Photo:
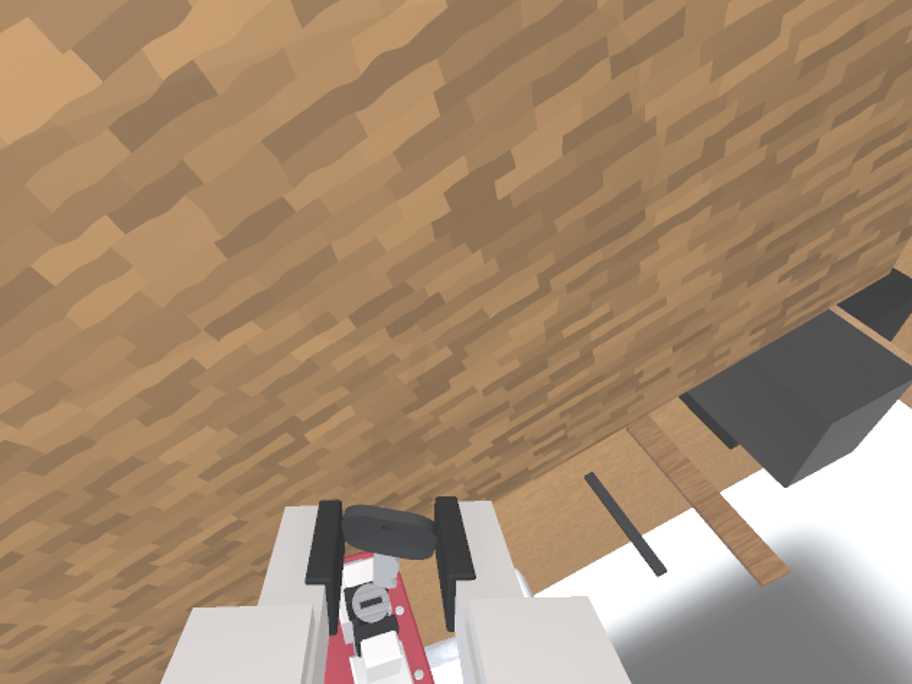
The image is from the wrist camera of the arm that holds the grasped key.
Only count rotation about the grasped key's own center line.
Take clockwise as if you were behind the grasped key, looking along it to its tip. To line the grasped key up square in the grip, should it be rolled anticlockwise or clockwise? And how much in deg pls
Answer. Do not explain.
11.8° anticlockwise
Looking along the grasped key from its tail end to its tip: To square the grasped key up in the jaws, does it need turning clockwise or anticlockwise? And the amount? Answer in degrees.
11.8° anticlockwise
